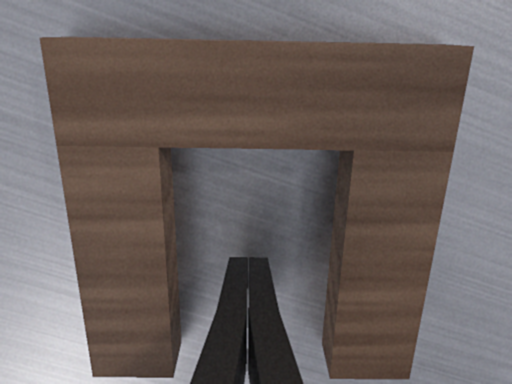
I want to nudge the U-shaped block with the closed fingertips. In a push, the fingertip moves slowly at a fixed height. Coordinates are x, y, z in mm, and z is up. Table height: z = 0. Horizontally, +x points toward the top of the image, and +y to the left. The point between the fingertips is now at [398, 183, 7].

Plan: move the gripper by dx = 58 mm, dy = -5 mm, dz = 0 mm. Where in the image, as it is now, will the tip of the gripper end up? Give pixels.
[270, 53]

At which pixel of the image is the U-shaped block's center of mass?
[255, 200]

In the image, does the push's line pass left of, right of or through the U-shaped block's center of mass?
Through it

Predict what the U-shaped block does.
It slides along with almost no turn.
